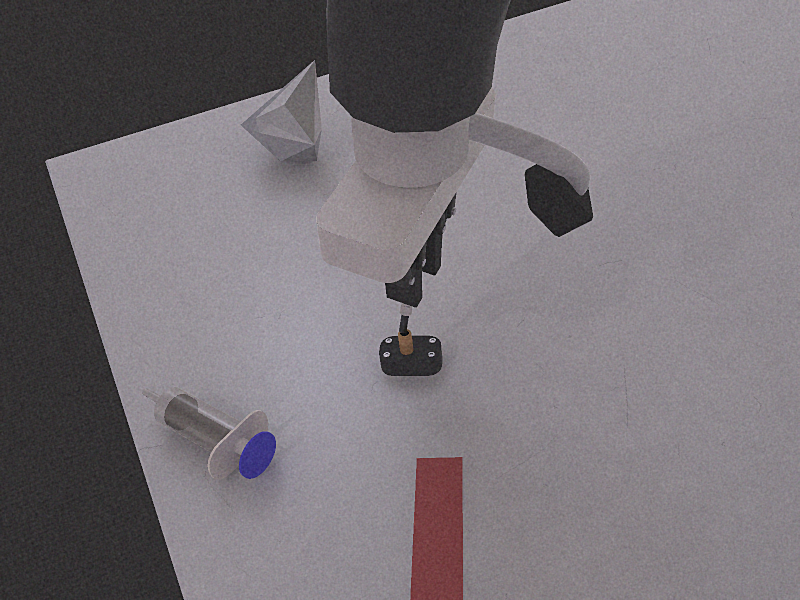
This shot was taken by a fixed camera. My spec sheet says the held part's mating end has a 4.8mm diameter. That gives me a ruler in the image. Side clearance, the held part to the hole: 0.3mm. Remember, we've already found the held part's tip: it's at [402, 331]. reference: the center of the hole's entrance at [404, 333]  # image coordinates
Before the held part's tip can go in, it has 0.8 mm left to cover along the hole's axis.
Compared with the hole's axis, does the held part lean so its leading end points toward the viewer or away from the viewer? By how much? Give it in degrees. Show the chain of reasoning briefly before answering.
Leading end at [402, 331]
10 mm back along its center line: [404, 317]
If it were straight, that would be at [401, 319]
The difference has a component of 1.7 px away from the viewer
At about 1.09 px/mm, that's 1.7 / 1.09 = 1.6 mm
Its back end leans asin(1.6 / 10) = 9° that way, so its leading end points toward the viewer
Final answer: toward, 9°

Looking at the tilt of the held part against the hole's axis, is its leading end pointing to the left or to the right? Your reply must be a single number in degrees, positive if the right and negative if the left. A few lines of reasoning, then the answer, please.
Leading end at [402, 331]
10 mm back along its center line: [404, 317]
If it were straight, that would be at [401, 319]
The difference has a component of 4.0 px to the right
At about 1.63 px/mm, that's 4.0 / 1.63 = 2.5 mm
Its back end leans asin(2.5 / 10) = 14° that way, so its leading end points to the left
Final answer: -14

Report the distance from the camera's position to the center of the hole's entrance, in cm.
55.7 cm

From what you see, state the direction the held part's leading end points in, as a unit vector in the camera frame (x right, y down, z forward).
[-0.13, 0.85, 0.51]

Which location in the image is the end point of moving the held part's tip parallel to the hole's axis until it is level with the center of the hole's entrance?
[402, 332]

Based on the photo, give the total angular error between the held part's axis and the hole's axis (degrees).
17°

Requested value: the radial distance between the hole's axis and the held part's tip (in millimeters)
1.4 mm
